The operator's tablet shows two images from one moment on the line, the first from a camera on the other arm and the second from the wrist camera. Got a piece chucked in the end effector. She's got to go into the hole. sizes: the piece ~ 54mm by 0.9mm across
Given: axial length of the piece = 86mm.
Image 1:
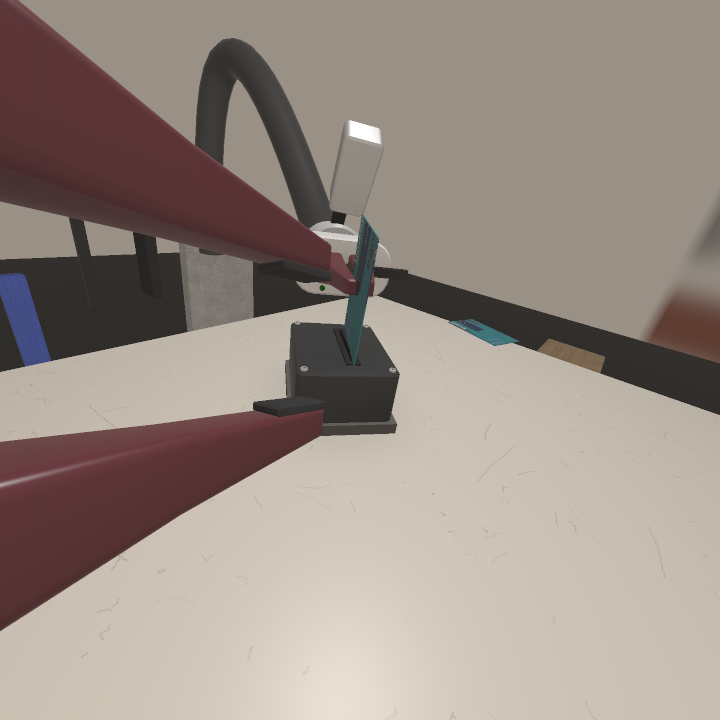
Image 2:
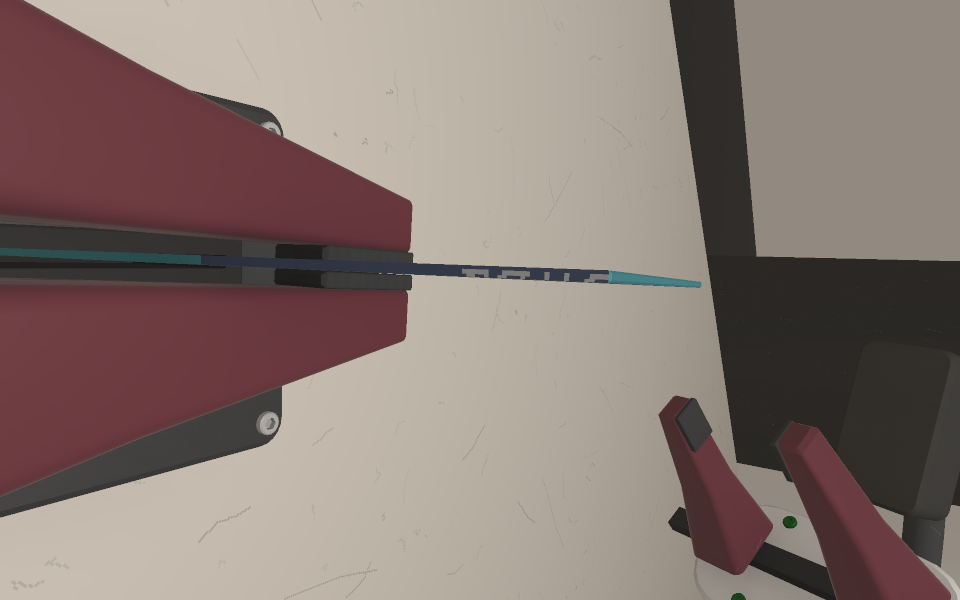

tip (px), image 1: (348, 344)
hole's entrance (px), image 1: (345, 344)
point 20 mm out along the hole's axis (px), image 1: (348, 319)
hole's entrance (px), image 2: (72, 260)
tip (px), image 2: (141, 259)
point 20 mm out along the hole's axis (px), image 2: (139, 264)
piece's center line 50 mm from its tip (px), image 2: (392, 270)
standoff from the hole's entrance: 4 mm
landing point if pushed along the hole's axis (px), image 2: (129, 258)
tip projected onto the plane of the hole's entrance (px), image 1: (348, 349)
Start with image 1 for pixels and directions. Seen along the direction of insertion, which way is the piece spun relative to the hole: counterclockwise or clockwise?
It's spun clockwise.
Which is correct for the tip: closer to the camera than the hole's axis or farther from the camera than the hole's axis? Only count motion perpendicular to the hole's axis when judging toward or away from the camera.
closer
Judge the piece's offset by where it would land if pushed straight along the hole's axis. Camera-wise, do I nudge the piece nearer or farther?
farther
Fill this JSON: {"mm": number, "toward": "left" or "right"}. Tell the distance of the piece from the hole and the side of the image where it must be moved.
{"mm": 2, "toward": "left"}
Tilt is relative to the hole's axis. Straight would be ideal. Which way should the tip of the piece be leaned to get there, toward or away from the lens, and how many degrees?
Toward the lens, 8°
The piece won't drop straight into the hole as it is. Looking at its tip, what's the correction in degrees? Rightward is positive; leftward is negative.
+2°
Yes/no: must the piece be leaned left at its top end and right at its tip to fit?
yes
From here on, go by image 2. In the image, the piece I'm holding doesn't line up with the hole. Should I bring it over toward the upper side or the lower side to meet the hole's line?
lower
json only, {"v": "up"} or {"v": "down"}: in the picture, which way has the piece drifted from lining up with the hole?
{"v": "up"}
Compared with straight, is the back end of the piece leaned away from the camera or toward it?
Away from the camera
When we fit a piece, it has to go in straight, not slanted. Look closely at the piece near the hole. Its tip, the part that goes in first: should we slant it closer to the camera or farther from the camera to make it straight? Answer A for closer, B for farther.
B
